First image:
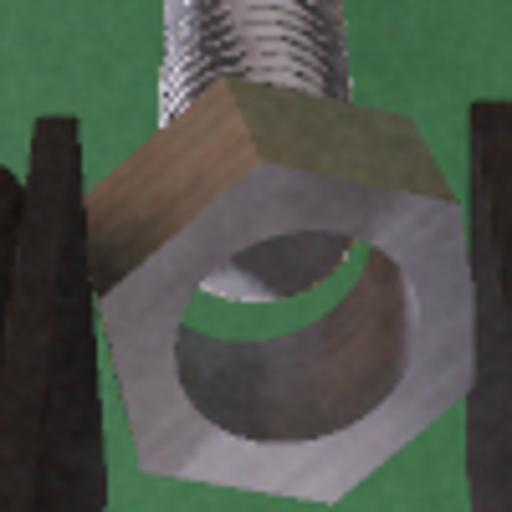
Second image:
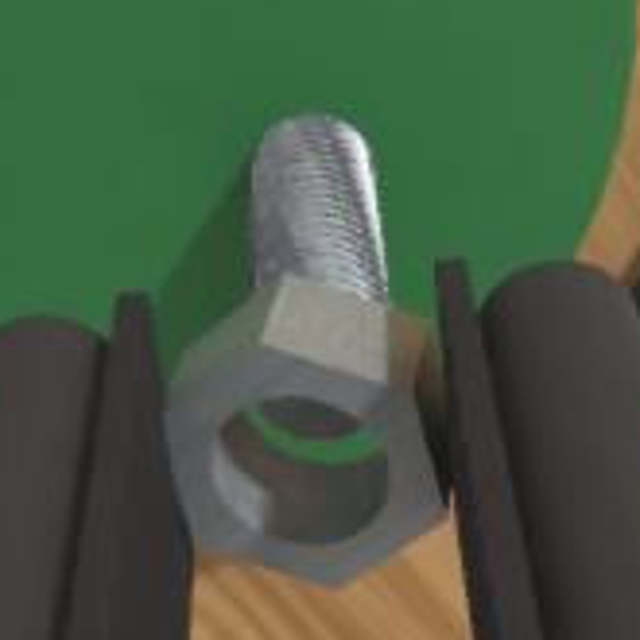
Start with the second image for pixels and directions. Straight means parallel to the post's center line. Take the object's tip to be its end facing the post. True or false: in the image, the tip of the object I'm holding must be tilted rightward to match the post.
False
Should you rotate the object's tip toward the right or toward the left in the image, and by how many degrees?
Toward the left, 11°
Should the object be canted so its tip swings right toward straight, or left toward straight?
Left
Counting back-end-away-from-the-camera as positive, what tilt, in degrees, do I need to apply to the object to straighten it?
-2 degrees
